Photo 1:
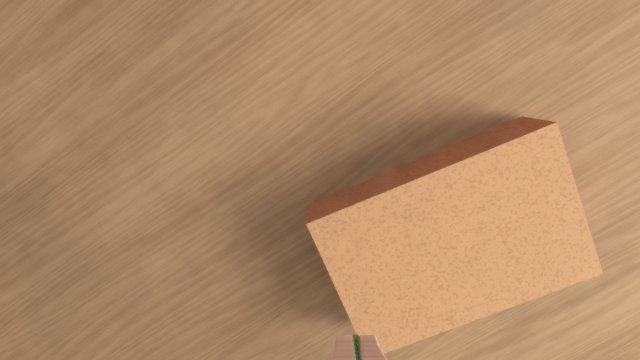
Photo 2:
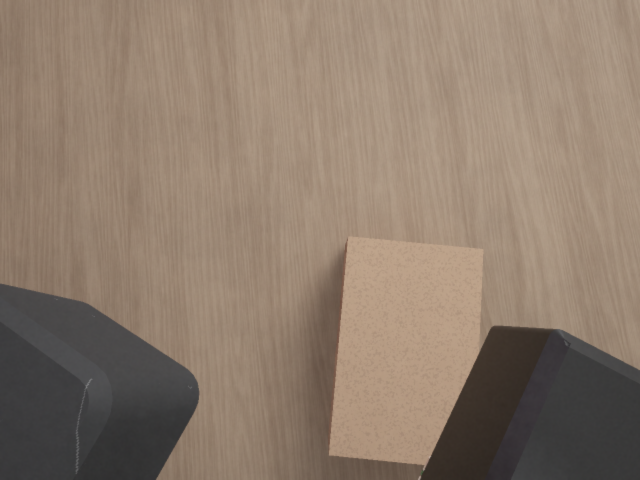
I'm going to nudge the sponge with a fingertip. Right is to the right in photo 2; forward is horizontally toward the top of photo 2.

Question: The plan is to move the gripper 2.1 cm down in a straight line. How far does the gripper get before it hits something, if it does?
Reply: All the way
